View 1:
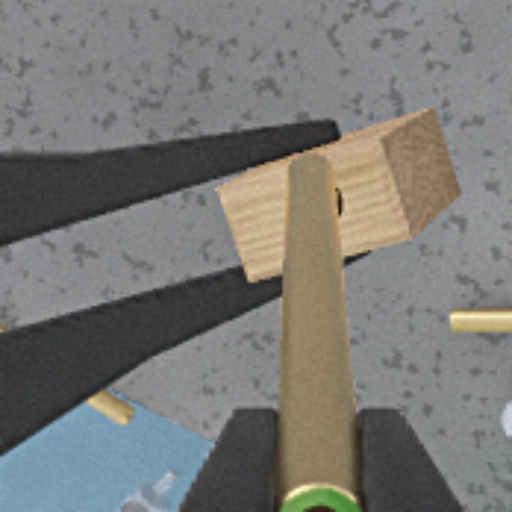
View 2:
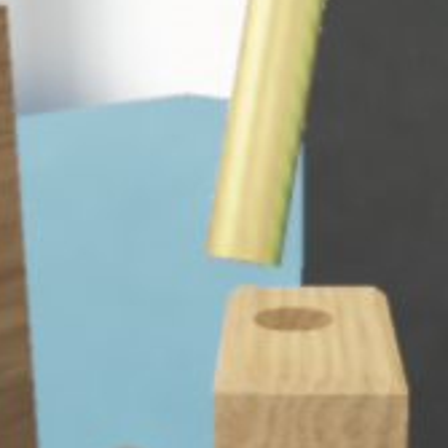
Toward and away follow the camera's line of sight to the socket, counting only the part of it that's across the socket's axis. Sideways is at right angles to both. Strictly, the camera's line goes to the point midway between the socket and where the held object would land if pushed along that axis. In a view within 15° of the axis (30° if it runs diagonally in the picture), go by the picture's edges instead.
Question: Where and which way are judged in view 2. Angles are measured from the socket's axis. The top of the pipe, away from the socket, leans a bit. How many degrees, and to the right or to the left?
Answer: 9° to the right
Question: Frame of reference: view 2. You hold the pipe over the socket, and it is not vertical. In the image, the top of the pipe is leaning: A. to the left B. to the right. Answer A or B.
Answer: B
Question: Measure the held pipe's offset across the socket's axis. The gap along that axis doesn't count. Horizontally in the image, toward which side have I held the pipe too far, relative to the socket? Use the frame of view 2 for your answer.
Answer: The left.
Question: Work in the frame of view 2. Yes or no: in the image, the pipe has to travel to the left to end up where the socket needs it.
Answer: No
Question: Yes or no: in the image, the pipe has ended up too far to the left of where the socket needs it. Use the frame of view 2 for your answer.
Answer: Yes
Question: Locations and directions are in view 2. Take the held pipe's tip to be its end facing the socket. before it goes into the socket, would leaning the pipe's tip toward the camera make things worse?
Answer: yes
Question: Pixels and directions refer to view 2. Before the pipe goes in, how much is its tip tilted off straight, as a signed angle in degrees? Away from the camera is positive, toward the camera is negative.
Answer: -17°
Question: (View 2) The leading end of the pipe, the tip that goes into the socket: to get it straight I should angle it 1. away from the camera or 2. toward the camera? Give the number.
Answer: 1
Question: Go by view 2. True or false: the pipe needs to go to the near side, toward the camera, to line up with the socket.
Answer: True
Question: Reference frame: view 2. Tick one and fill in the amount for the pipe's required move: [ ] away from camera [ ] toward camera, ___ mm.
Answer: Toward camera, 2.6 mm
